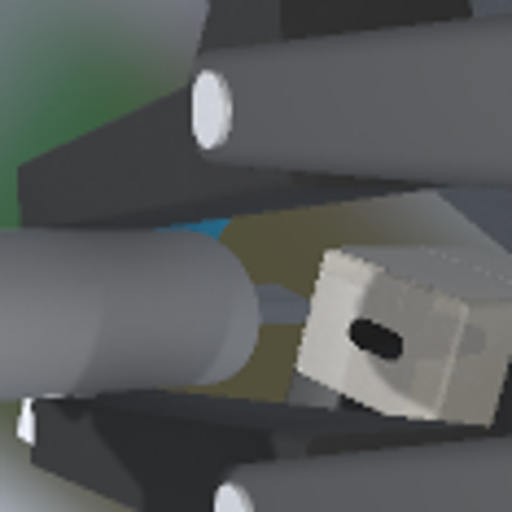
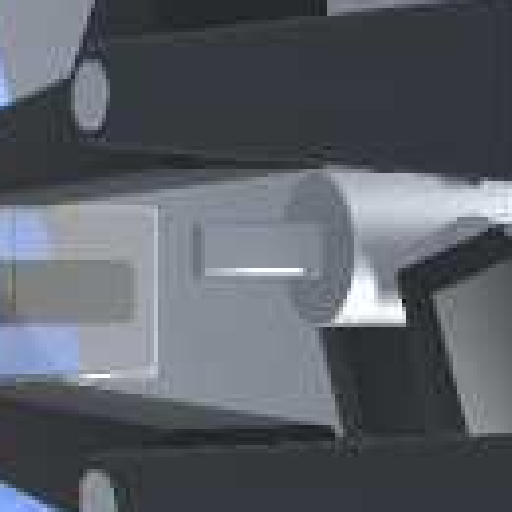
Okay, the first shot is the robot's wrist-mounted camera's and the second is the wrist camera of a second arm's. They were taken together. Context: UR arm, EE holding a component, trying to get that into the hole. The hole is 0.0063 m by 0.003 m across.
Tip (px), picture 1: [287, 302]
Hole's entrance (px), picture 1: [375, 339]
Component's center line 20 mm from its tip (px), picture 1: [139, 308]
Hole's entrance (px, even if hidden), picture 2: [127, 291]
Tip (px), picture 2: [197, 250]
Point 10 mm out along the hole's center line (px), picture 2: [219, 290]
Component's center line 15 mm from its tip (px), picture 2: [329, 249]
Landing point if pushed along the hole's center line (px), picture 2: [115, 250]
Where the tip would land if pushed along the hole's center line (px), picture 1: [347, 300]
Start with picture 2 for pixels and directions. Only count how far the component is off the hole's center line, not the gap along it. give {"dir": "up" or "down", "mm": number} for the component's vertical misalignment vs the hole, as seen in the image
{"dir": "up", "mm": 4}
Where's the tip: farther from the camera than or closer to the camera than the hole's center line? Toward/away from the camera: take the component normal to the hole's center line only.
Farther
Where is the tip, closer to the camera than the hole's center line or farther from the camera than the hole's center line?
Farther
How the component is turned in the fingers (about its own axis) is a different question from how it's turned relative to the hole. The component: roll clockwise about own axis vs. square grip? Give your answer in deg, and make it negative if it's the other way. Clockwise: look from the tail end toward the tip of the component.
+23
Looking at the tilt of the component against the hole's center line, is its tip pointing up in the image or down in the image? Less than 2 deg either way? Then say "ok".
ok
